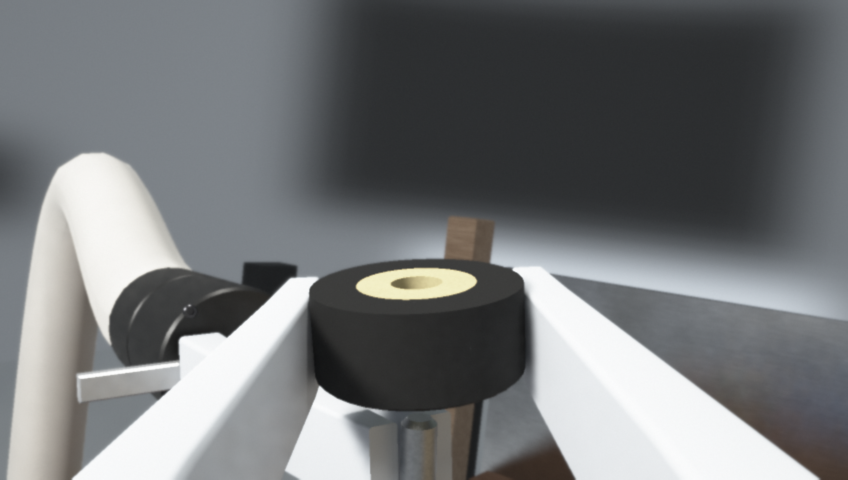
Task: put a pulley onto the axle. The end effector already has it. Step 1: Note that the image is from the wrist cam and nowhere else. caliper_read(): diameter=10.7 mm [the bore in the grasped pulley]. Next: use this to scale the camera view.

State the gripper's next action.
Swing the pulley's tail end 4 degrees right and 4 degrees away from the camera, pivoting on its leading end. Move the pulley 6.2 mm away from the camera. Then guide it straight on.
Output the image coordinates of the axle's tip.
(419, 417)
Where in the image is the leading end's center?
(420, 368)
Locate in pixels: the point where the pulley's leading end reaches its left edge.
(316, 372)
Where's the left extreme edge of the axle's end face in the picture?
(407, 417)
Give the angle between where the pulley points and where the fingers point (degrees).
90
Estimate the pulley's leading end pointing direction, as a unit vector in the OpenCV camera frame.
[0.04, 0.98, 0.20]
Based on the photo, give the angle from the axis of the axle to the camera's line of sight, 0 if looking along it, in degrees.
69
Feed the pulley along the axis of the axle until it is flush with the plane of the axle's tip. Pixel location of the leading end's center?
(419, 428)
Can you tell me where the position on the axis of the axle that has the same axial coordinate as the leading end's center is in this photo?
(420, 360)
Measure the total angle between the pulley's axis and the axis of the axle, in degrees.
5
